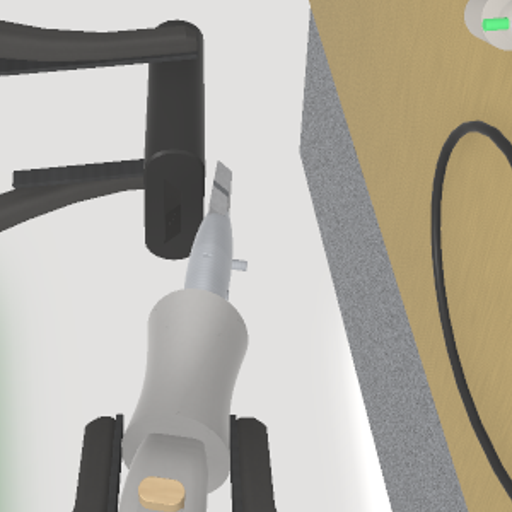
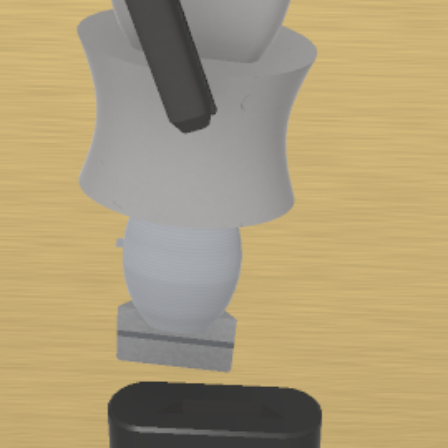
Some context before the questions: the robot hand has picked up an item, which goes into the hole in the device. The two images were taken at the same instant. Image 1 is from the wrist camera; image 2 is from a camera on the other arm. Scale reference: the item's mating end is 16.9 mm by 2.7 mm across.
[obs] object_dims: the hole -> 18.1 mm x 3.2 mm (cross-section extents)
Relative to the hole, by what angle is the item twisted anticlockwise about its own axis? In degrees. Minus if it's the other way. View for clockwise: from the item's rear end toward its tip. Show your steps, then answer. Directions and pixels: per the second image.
Across its tip, its midline runs from (123, 354) to (225, 365)
Matched to the hole, that would run from (123, 354) to (225, 365)
So it's rolled about 0°
So: 0

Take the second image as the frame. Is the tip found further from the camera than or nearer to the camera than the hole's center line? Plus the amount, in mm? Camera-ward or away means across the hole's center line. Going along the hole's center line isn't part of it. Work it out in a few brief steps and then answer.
The second image: tip at (174, 360), hole at (220, 408)
The first image: tip at (224, 189), hole at (172, 212)
Let g be the gap along the axis, d the offset away from the second image's camera, and s the offset to the right in the second image
s ≈ -6.6 mm
In the second image it looks 7.0 mm out along the axis: 0.78 g + 0.62 d + 0.02 s = 7.0
In the first image it looks 9.3 mm across the axis (right is positive): 0.99 d + 0.11 s = 9.3
Solving: g = 1.1 mm, d = 10.1 mm
So: 10.1 mm further

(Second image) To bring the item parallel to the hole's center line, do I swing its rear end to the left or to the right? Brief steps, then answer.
Tip at (174, 360)
50 mm back along its center line: (196, 60)
If it were straight, that would be at (166, 32)
The difference has a component of 29.9 px to the right
At about 8.26 px/mm, that's 29.9 / 8.26 = 3.6 mm
Its rear end leans asin(3.6 / 50) = 4° that way, so its tip points to the left
So: Left

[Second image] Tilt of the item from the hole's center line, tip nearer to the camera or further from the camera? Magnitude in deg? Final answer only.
9° further

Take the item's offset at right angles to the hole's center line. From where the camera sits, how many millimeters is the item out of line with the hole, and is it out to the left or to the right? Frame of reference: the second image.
6.6 mm, to the left

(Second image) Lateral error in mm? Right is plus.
-6.6 mm
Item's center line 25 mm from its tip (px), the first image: (203, 303)
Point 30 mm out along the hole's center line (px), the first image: (169, 343)
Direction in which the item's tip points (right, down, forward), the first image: [0.13, -0.74, 0.66]
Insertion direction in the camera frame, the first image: [-0.02, -0.69, 0.73]
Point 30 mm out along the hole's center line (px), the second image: (221, 219)
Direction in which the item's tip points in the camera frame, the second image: [-0.09, 0.78, 0.62]
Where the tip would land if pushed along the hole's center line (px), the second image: (174, 365)
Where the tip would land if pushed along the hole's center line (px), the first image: (223, 185)
